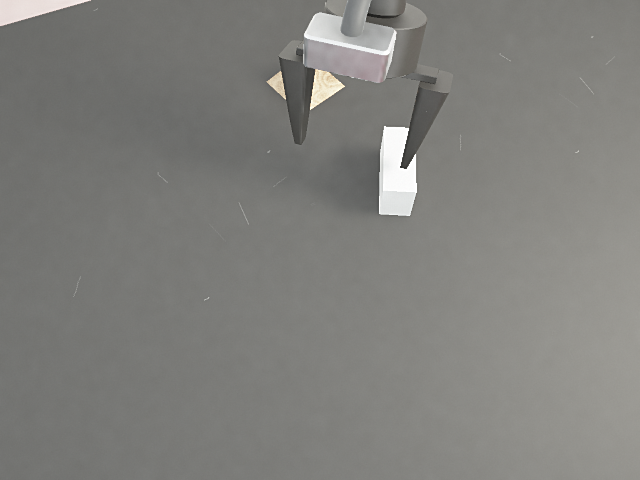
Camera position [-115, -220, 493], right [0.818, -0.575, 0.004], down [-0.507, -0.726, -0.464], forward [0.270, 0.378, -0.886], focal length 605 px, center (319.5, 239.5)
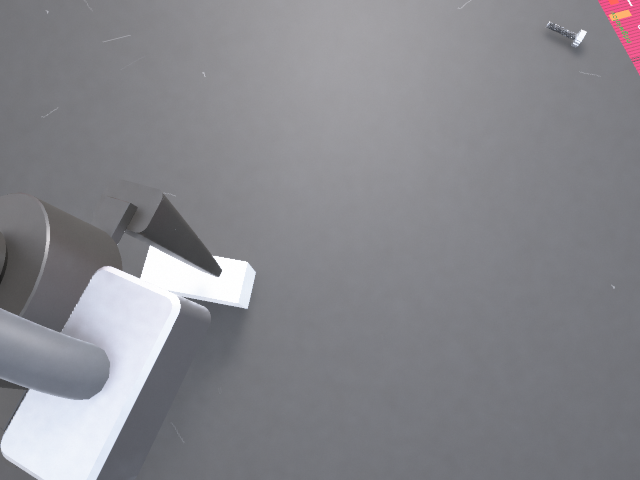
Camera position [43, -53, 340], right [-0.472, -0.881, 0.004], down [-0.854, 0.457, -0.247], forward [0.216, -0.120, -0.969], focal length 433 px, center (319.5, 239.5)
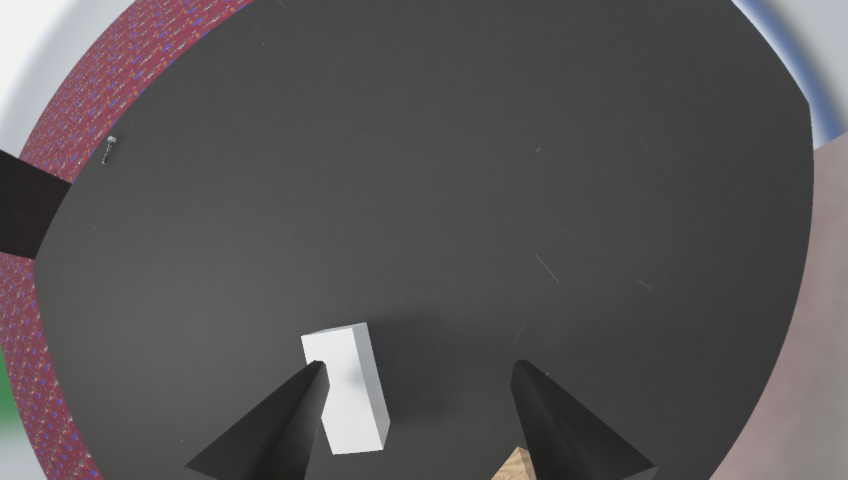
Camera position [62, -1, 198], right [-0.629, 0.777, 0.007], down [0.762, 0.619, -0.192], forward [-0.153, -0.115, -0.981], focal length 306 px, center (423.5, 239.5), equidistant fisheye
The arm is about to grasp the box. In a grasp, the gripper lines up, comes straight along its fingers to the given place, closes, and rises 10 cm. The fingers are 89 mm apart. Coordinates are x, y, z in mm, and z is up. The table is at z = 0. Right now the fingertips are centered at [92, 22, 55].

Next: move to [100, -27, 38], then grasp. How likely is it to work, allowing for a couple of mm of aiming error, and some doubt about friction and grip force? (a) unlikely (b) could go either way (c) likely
c

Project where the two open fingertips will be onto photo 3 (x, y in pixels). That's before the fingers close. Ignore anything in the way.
[266, 317] and [423, 324]
